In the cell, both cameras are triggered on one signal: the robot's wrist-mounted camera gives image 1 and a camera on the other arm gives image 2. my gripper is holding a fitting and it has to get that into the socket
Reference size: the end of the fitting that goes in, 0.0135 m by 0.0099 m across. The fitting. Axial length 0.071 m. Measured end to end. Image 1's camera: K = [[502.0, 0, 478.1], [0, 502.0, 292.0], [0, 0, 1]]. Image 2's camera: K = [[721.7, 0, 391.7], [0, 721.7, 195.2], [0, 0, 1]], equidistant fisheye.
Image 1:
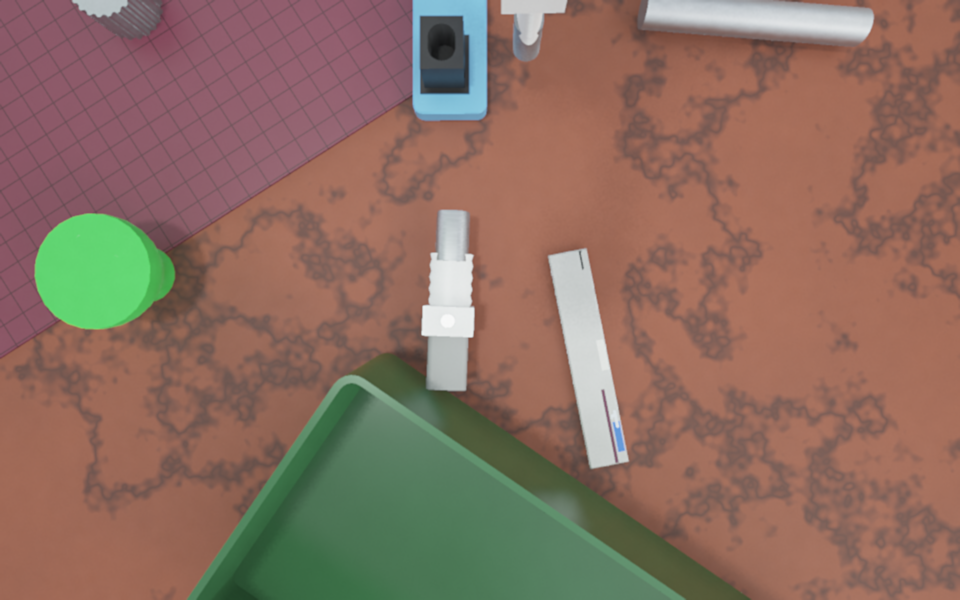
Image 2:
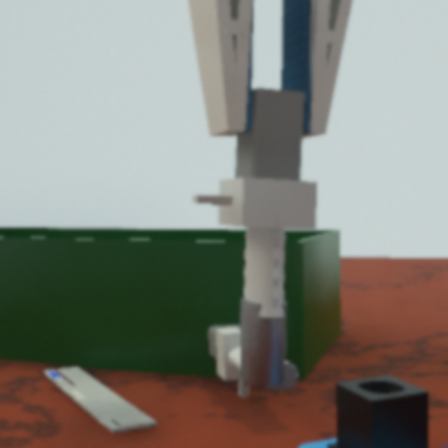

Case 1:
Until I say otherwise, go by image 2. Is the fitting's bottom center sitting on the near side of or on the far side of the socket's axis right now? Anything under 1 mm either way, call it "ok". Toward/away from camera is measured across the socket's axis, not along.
near side
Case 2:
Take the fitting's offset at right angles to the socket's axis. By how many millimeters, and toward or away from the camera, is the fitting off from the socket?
10.3 mm toward the camera.
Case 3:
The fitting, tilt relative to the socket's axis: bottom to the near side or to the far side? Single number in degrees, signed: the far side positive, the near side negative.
-1
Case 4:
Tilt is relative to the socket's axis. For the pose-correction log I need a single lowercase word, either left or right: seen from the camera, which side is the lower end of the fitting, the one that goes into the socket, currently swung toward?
left
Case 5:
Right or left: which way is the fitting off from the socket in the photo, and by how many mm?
Left, 30.7 mm
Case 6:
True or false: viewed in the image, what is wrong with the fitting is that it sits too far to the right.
False
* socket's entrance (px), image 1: (441, 42)
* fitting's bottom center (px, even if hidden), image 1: (526, 44)
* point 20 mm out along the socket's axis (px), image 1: (437, 13)
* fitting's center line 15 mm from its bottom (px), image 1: (528, 22)
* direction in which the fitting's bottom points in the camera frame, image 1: [0.04, 0.00, 1.00]
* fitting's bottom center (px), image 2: (262, 380)
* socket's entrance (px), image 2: (381, 387)
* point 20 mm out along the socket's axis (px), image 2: (380, 313)
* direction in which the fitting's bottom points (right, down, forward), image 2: [-0.03, 1.00, -0.03]
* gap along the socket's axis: 5.0 mm
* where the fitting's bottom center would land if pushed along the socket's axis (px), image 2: (262, 398)
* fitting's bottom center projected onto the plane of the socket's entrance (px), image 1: (524, 50)
